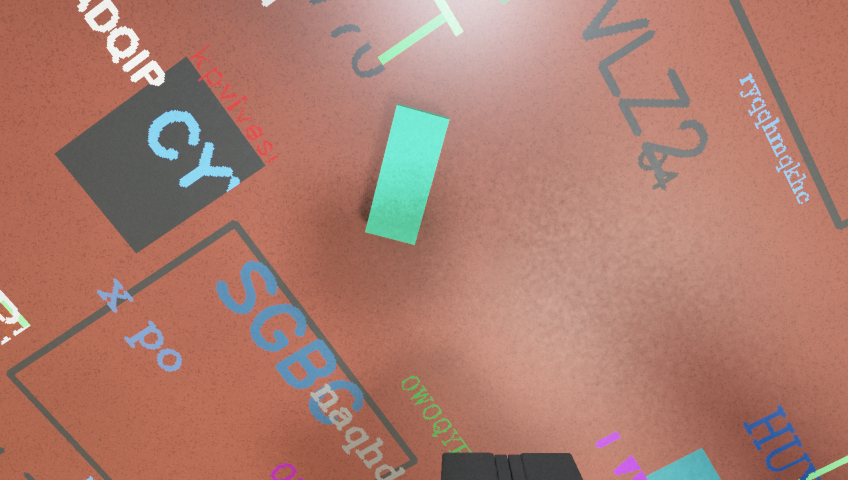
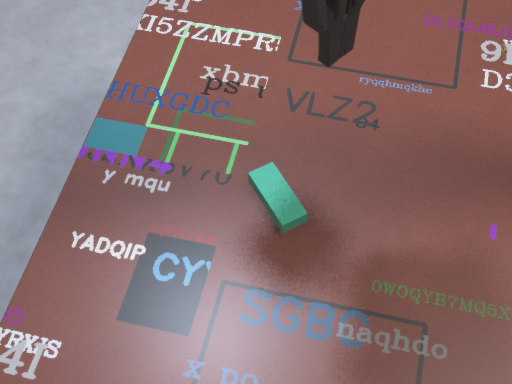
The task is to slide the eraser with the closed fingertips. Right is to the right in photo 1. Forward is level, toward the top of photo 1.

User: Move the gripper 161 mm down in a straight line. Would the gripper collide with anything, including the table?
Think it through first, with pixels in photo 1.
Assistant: Path of the gripper's tip: [506, 474] to [460, 239]
Height above the table: 182 mm to 21 mm
Nothing is in the way.
Answer: No
